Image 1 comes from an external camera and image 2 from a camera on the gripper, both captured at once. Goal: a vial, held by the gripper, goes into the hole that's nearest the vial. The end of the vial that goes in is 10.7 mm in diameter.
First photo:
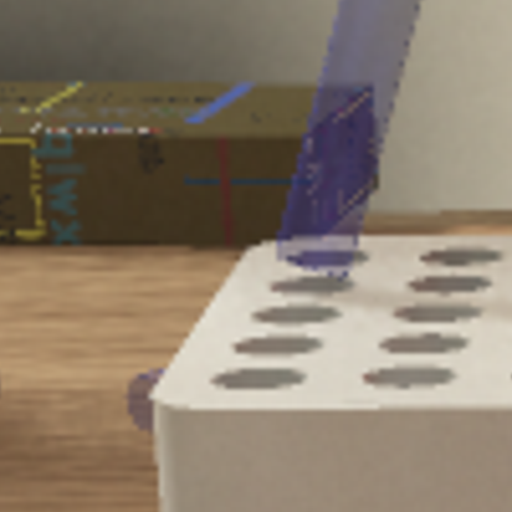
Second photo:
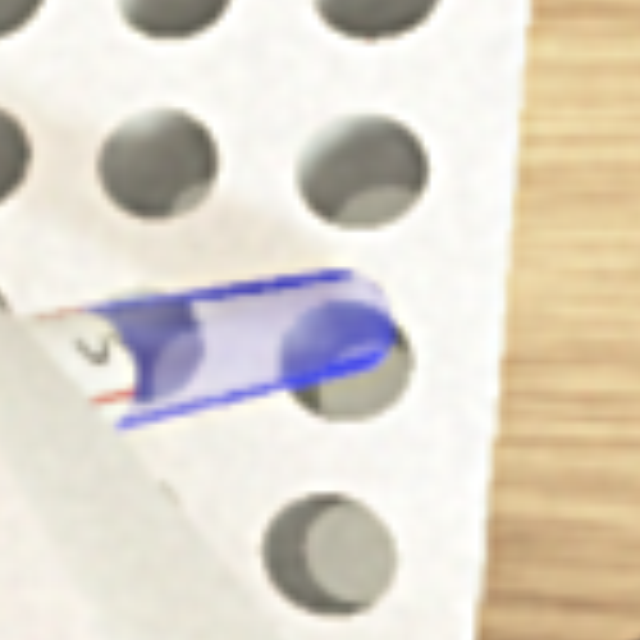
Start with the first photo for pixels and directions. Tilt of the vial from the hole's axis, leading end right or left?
left
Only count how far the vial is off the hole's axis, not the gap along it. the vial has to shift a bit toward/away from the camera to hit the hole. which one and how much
away, 4 mm
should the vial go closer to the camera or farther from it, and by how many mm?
farther from the camera, 4 mm
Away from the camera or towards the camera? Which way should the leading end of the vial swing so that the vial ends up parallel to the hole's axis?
away
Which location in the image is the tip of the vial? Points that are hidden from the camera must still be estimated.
x=310, y=269
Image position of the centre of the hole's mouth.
x=313, y=285
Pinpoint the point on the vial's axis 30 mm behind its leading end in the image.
x=365, y=60
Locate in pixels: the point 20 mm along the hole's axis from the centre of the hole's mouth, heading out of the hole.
x=304, y=144
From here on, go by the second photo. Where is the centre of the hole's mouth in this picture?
x=344, y=361
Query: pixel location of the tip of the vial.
x=342, y=321
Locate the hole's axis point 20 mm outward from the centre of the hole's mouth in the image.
x=327, y=343
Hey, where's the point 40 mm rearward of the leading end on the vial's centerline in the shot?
x=148, y=359
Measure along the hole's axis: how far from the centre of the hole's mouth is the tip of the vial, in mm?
3 mm
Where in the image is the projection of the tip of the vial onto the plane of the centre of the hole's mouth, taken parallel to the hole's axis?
x=345, y=324
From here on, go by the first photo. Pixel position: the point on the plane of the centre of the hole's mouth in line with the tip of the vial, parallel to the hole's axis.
x=311, y=291
